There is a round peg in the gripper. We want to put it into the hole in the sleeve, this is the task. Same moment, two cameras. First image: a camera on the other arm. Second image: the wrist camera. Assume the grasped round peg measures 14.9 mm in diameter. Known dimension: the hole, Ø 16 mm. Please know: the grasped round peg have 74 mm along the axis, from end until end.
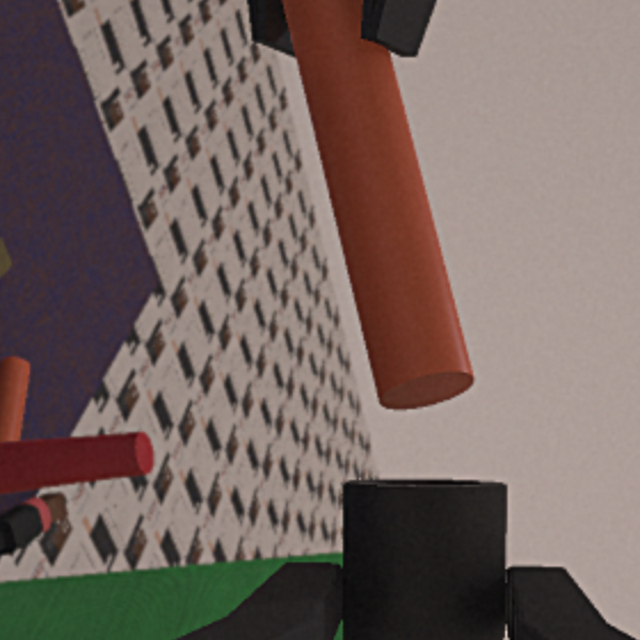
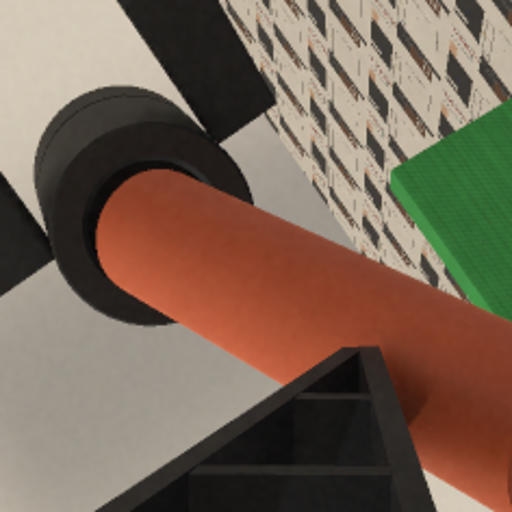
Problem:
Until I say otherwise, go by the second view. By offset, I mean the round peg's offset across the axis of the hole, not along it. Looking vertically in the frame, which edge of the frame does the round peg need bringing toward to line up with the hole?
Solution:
The bottom edge

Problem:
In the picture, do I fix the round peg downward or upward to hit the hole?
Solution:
Fix it downward in the picture.

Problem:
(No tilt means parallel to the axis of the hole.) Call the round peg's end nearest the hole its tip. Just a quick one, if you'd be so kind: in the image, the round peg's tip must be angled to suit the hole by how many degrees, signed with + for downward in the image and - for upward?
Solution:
+5°

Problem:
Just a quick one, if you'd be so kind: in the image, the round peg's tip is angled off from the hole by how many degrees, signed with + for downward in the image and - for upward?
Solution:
-5°

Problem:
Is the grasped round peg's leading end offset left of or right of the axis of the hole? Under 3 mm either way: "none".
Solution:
none

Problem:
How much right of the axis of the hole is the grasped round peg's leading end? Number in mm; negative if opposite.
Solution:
-1

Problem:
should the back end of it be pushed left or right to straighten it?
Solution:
left
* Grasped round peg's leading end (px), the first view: [427, 391]
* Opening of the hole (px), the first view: [425, 482]
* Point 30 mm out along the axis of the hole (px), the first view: [428, 283]
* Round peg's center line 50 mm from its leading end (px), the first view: [353, 97]
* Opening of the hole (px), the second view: [153, 226]
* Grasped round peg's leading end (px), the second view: [155, 233]
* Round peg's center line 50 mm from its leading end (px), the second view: [407, 364]
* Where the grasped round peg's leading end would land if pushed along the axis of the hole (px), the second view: [142, 211]
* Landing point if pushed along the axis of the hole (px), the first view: [425, 483]
